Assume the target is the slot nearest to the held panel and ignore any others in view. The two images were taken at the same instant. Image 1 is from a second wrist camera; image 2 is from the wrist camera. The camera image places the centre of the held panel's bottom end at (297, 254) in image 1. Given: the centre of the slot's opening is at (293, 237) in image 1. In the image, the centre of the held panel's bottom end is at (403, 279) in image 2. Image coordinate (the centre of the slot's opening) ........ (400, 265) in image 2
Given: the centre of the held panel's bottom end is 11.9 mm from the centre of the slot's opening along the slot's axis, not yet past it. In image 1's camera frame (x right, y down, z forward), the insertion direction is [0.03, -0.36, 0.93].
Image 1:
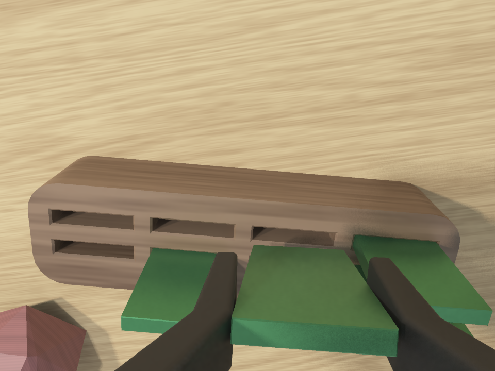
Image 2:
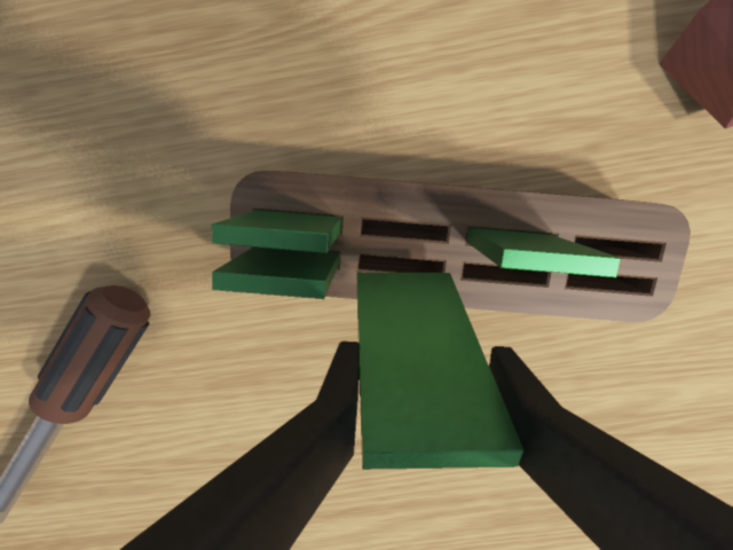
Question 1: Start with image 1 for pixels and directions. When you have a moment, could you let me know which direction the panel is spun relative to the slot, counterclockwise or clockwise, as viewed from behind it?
Counterclockwise
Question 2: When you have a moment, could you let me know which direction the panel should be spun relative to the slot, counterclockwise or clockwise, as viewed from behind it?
Clockwise
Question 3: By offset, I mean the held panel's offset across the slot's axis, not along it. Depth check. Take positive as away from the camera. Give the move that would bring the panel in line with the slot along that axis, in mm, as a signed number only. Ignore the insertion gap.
+1.0
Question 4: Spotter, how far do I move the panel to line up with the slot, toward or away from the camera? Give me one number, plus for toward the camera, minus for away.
-1.0 mm
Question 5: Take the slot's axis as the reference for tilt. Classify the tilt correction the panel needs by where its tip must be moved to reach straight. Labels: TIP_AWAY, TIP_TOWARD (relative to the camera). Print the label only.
TIP_TOWARD
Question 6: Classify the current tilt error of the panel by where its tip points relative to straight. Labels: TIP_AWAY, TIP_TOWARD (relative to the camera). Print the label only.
TIP_AWAY
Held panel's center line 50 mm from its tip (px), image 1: (311, 327)
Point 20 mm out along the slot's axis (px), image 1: (300, 273)
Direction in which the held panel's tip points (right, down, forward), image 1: [0.09, -0.06, 0.99]
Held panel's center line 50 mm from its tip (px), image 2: (437, 439)
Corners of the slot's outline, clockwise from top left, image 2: (358, 254), (444, 261), (442, 276), (357, 269)
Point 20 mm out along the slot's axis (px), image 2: (405, 283)
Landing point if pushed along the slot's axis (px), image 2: (400, 269)
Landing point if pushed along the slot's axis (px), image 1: (294, 234)
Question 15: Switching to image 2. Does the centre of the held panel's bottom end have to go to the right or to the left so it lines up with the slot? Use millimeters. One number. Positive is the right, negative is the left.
0.1
